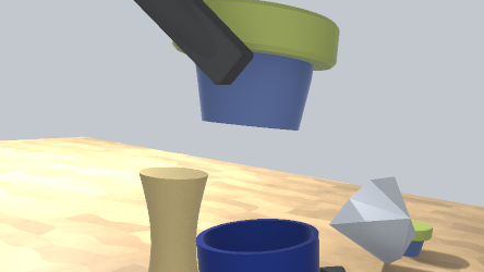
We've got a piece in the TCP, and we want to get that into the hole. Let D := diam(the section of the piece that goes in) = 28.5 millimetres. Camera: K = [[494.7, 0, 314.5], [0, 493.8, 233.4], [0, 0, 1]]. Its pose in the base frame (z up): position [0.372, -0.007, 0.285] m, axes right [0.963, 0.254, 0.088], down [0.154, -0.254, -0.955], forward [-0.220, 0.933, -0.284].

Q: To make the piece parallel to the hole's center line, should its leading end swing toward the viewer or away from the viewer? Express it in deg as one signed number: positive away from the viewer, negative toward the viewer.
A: +3

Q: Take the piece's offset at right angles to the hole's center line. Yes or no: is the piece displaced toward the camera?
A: No

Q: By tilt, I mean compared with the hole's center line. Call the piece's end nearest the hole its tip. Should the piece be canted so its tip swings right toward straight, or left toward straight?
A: Right

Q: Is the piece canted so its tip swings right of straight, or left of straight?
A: Left

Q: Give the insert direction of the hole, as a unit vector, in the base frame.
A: [0.10, 0.03, -0.99]

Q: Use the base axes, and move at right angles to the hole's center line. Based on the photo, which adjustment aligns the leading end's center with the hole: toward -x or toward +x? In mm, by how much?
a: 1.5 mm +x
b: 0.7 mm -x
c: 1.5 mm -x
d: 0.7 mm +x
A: a

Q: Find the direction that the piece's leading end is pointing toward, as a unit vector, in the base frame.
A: [0.00, -0.07, -1.00]

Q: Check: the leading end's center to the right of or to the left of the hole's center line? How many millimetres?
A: Left, 0.3 mm

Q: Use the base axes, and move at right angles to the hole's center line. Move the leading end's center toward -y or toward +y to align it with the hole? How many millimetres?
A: -y, 3.0 mm

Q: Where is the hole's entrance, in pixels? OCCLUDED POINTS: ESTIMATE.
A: (258, 234)

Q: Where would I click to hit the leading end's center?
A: (250, 125)

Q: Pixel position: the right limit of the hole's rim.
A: (312, 231)

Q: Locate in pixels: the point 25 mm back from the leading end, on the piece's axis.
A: (258, 21)

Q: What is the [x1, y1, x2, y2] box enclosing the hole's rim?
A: [202, 220, 312, 252]

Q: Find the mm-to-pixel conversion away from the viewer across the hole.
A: 1.1

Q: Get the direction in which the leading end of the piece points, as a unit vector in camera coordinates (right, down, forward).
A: [-0.10, 0.97, 0.22]

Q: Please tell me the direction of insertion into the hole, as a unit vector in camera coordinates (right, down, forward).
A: [0.02, 0.96, 0.29]

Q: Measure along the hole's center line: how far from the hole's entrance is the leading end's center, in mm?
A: 28.1 mm

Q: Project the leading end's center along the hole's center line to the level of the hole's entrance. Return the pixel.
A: (256, 231)

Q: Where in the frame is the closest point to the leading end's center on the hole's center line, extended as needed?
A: (252, 126)
